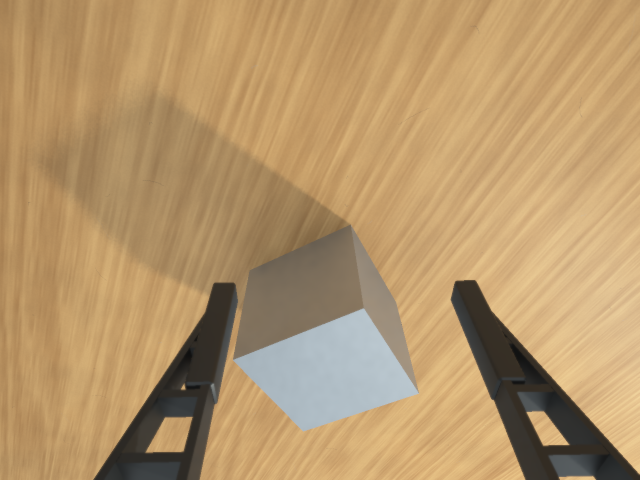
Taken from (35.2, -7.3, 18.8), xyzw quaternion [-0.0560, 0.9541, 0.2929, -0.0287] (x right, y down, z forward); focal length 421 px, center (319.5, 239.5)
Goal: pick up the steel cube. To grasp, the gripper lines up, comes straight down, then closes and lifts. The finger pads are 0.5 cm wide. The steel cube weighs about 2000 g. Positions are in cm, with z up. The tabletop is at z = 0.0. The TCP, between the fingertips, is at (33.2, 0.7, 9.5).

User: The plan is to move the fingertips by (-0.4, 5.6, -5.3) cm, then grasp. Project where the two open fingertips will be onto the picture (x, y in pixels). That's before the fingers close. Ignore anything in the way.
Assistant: (259, 306) and (392, 305)

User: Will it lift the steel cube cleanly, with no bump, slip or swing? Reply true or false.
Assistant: false
